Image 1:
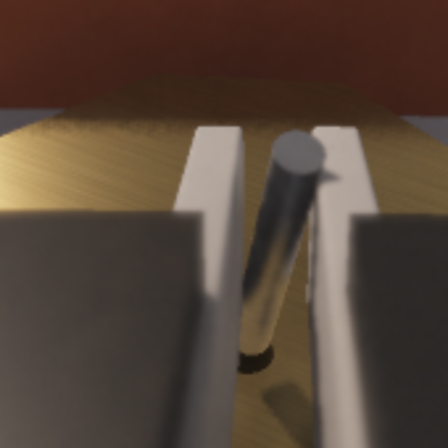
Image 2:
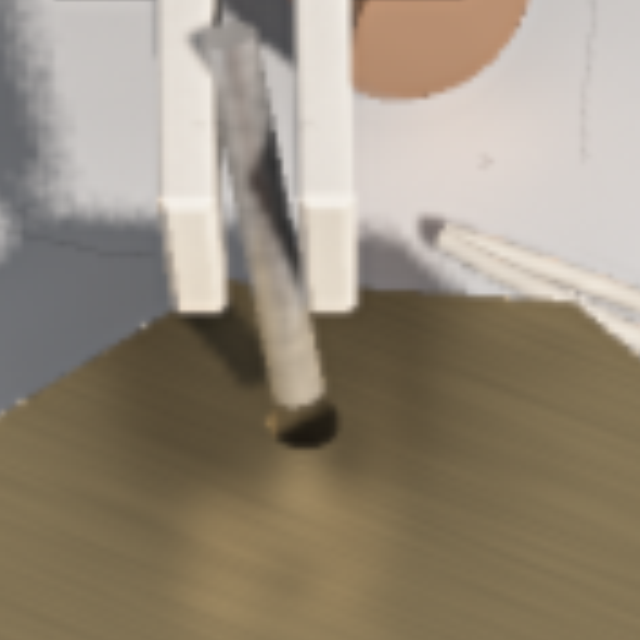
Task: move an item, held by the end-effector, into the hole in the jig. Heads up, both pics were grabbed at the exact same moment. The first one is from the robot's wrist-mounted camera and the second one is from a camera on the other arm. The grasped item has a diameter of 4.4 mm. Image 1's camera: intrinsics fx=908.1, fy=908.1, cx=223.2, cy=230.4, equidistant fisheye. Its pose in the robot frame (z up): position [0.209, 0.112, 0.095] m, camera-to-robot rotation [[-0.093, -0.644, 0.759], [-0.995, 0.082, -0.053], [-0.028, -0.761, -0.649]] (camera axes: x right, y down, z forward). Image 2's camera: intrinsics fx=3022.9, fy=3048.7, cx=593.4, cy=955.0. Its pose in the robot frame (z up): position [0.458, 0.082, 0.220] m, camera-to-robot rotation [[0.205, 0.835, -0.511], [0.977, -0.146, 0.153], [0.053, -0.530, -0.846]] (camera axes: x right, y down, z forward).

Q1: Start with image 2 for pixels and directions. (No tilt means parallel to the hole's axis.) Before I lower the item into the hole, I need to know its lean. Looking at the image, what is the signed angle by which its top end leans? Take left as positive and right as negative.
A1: 7°
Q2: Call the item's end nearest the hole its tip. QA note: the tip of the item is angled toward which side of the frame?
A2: Right
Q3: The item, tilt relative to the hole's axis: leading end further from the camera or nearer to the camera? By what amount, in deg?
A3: 16 degrees nearer
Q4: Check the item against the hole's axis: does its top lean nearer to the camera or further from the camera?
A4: Further
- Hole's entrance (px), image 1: (247, 353)
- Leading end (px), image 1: (250, 336)
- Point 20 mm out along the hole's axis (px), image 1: (244, 218)
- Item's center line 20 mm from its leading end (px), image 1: (276, 239)
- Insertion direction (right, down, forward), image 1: [0.03, 0.76, 0.65]
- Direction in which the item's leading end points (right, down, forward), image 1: [-0.09, 0.55, 0.83]
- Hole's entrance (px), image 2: (304, 422)
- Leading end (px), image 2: (298, 392)
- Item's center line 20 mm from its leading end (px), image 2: (257, 183)
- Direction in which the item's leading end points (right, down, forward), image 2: [0.10, 0.73, 0.68]
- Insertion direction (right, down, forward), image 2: [-0.05, 0.53, 0.85]
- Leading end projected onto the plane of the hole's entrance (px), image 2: (299, 418)
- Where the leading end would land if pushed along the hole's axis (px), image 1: (251, 356)
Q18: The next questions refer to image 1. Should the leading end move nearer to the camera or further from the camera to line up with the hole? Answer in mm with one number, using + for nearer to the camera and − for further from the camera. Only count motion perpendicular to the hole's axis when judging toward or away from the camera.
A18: -0.5
